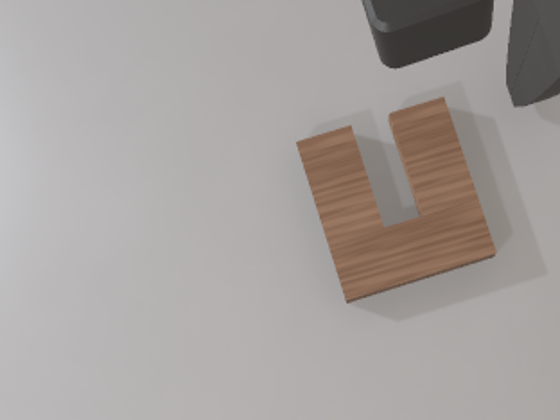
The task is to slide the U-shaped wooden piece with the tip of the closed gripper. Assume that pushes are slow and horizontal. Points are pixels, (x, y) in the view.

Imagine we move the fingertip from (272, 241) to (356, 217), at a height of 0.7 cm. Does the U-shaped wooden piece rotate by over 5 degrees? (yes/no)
no
